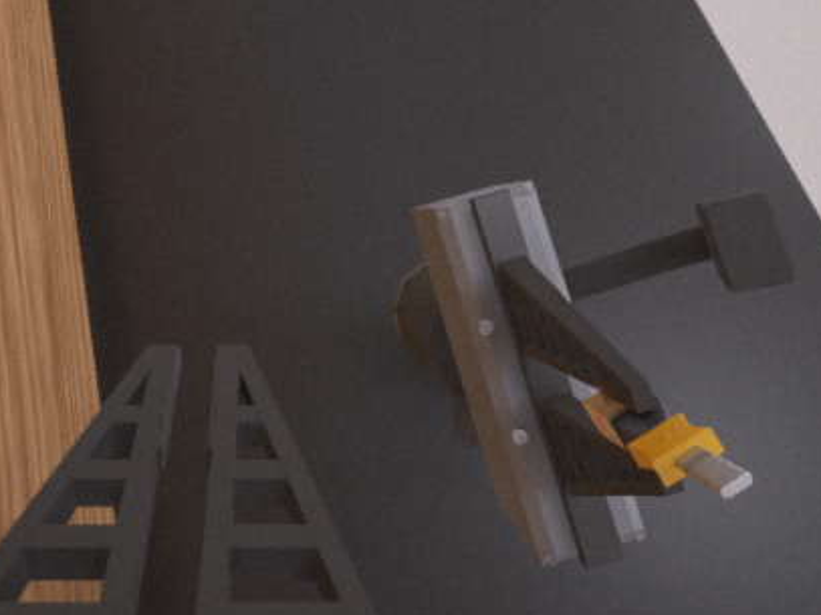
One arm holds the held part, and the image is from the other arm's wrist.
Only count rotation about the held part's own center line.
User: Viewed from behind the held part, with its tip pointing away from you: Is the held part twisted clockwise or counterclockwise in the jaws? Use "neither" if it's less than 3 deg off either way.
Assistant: Clockwise
